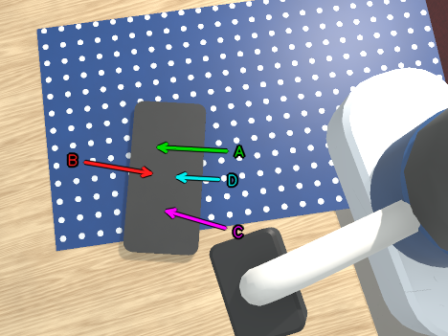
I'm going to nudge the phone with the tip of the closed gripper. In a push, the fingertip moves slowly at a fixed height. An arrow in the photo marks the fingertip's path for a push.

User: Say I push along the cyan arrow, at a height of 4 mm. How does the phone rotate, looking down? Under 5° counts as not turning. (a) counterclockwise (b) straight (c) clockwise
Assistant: b
